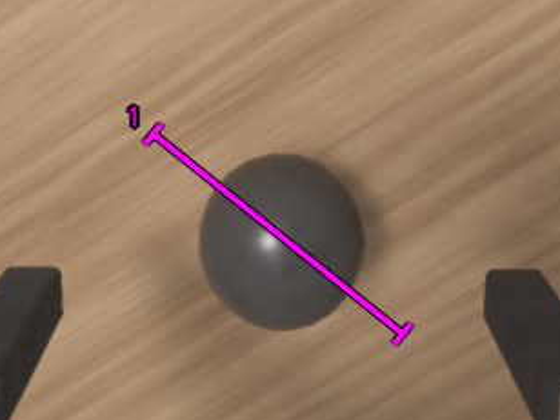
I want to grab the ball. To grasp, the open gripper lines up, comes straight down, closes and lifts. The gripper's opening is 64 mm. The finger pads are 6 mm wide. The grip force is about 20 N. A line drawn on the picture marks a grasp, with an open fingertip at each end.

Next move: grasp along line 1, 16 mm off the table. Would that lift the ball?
Yes
